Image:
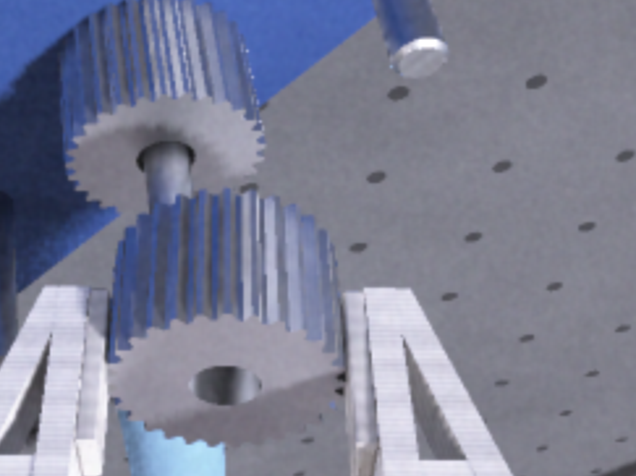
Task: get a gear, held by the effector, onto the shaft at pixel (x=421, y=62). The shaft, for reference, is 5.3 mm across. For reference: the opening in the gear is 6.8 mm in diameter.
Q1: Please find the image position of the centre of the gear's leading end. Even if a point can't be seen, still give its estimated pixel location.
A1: (225, 262)
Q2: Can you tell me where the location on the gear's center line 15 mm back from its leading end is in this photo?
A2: (225, 385)
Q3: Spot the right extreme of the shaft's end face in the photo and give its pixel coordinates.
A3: (444, 57)
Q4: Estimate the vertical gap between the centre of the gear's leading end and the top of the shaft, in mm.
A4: 5.0 mm
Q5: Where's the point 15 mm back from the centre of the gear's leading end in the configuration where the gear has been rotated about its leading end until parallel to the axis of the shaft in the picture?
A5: (247, 394)
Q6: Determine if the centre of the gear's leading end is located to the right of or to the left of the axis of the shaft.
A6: left
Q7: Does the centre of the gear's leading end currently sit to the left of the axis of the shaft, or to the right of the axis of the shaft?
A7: left
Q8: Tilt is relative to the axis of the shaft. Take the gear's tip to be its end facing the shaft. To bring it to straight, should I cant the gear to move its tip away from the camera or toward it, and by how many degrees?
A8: Tip toward the camera, 9°
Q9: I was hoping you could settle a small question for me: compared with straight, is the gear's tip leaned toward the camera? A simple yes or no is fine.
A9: No
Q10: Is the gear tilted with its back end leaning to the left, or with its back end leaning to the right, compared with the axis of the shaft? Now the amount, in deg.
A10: left, 6°
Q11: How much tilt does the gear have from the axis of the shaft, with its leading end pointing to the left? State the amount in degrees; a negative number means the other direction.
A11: -6
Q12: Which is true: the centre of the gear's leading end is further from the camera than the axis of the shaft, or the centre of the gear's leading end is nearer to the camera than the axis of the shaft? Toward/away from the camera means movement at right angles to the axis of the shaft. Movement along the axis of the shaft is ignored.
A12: further
